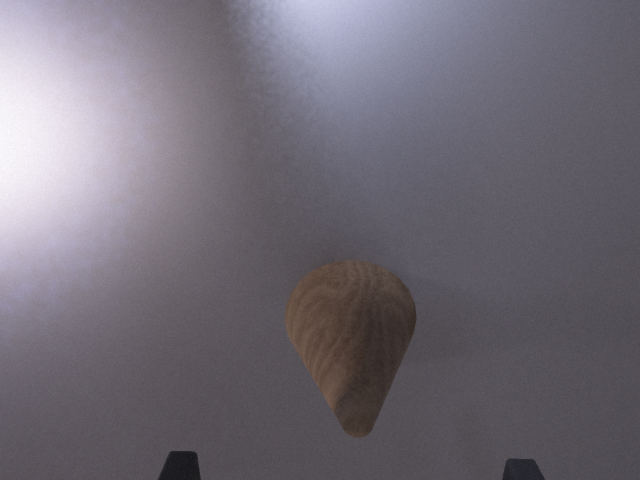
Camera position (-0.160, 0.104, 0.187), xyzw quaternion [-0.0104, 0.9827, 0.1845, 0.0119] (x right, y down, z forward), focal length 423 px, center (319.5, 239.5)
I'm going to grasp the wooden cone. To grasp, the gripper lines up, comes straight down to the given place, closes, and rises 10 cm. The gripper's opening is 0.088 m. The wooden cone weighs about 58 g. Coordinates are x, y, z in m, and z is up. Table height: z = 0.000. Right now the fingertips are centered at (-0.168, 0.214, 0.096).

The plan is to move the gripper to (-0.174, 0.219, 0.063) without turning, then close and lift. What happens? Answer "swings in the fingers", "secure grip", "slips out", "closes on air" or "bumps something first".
secure grip

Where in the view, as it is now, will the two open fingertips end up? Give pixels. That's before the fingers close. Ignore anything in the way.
(244, 405) and (482, 409)
